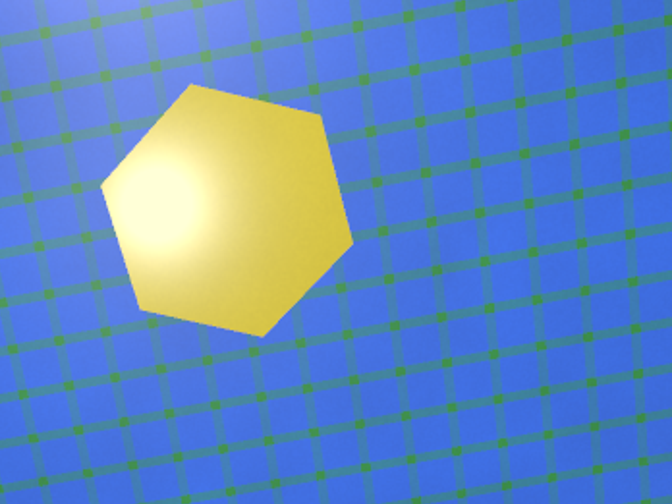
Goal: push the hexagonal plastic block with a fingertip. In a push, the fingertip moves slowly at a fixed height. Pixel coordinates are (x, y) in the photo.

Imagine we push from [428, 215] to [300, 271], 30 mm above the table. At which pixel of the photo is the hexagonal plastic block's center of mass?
[217, 213]

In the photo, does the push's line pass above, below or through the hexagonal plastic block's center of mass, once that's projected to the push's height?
Below it

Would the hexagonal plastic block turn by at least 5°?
Yes.
